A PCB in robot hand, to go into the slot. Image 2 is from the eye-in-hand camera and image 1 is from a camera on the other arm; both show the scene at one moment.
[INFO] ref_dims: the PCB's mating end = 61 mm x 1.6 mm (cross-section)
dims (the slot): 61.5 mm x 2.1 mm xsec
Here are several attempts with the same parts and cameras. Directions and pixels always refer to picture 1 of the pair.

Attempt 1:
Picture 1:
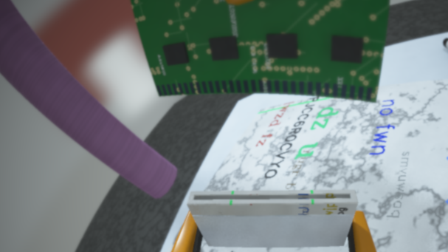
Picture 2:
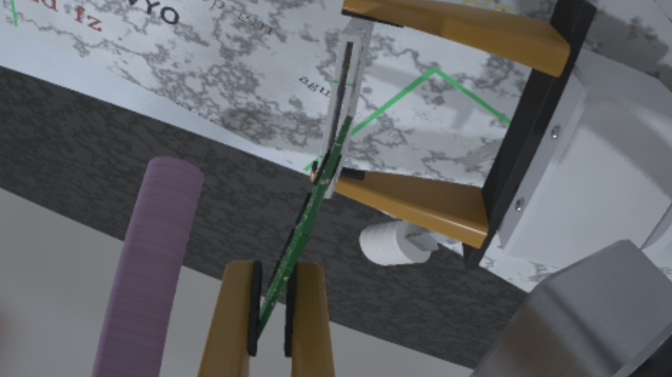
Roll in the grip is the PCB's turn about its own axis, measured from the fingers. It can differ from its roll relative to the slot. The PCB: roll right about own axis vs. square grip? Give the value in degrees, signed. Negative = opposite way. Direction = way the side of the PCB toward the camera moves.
-18.1
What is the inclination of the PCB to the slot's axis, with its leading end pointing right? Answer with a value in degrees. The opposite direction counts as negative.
2.2
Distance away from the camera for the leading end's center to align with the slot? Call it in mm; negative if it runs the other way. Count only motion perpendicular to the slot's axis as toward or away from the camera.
2.1
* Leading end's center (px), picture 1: (253, 92)
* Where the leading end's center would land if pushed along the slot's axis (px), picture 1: (265, 201)

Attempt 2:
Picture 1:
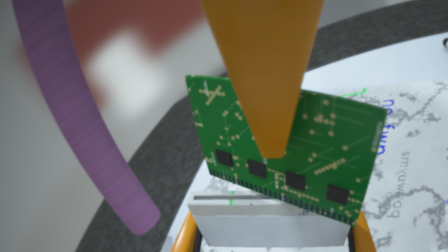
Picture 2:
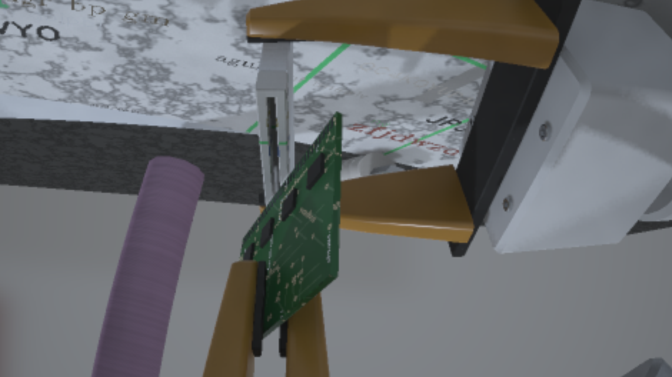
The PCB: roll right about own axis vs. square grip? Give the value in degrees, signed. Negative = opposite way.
-26.2
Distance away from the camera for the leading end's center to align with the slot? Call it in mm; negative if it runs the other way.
2.7
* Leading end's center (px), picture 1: (275, 197)
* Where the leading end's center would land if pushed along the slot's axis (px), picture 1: (275, 201)
